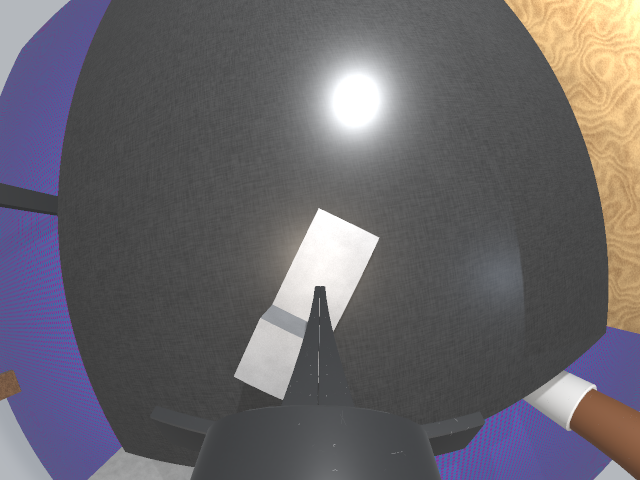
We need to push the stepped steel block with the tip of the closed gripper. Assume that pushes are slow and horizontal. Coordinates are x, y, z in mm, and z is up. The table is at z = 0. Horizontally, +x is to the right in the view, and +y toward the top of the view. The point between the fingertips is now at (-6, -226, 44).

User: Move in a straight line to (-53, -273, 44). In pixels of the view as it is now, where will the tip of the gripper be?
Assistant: (255, 348)

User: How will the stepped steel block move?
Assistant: It slides, and turns counterclockwise by about 20° (seen from above).

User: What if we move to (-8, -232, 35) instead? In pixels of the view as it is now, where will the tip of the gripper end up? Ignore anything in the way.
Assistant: (317, 293)

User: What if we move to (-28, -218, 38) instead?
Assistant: (288, 275)
